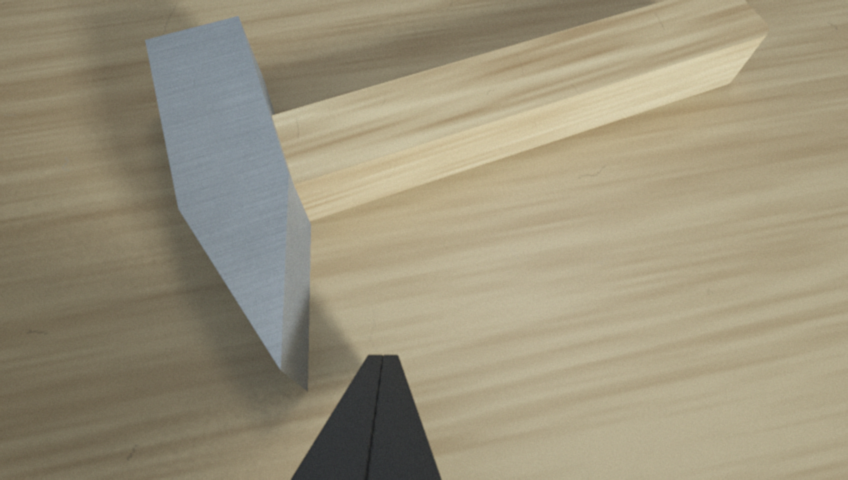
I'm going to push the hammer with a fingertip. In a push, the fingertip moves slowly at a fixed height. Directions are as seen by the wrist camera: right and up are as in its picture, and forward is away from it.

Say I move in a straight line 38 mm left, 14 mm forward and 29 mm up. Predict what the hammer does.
It slides, and turns clockwise by about 20° (seen from above).
